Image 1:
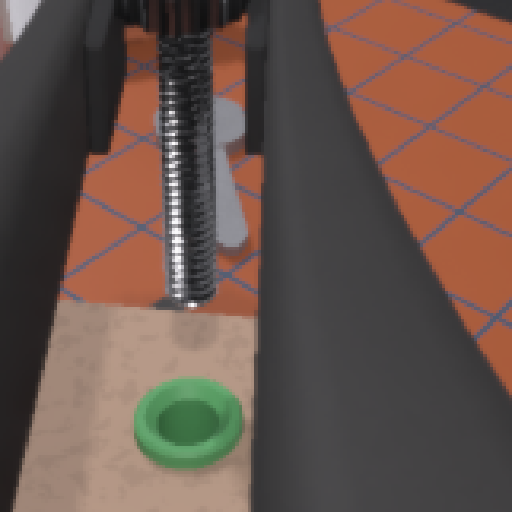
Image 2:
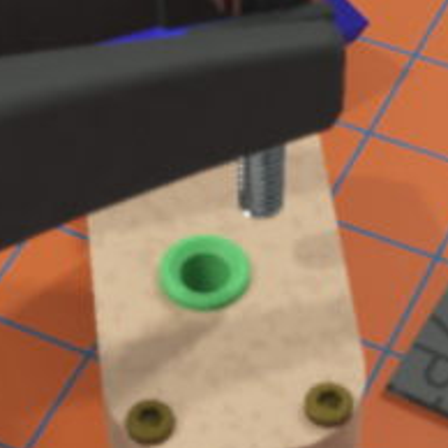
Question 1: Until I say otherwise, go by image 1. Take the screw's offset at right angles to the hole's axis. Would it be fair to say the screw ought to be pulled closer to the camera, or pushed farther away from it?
pulled
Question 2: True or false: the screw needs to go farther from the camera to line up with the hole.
False
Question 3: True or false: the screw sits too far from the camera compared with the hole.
True
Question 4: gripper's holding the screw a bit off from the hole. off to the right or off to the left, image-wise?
to the right
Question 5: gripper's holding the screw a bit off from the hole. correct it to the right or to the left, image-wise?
to the left
